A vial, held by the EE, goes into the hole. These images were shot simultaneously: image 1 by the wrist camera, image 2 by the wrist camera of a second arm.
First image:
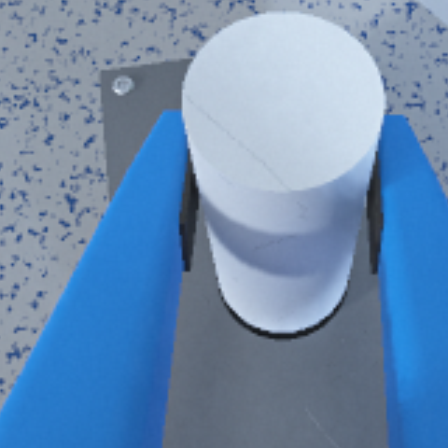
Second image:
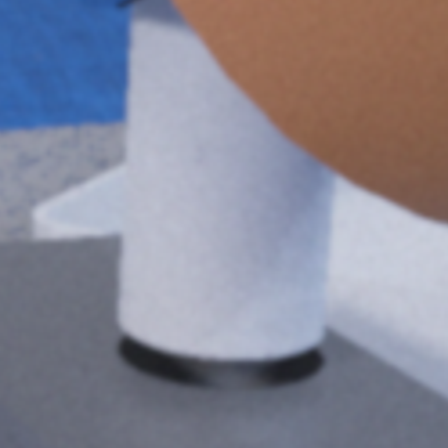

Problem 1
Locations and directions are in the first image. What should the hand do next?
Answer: It's lined up and straight, so push it straight in.
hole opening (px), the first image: (283,273)
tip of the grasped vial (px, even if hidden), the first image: (283,267)
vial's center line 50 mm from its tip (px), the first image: (283,176)
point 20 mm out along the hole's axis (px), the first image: (283,243)
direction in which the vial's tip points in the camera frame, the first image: [-0.05, 0.48, 0.88]
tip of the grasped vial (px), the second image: (221,329)
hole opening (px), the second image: (221,353)
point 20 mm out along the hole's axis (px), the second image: (230,215)
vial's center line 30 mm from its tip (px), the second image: (235,118)
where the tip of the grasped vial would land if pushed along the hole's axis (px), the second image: (220,352)
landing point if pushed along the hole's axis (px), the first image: (283,271)
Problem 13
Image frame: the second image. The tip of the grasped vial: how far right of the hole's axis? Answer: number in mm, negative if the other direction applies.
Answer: -0.2
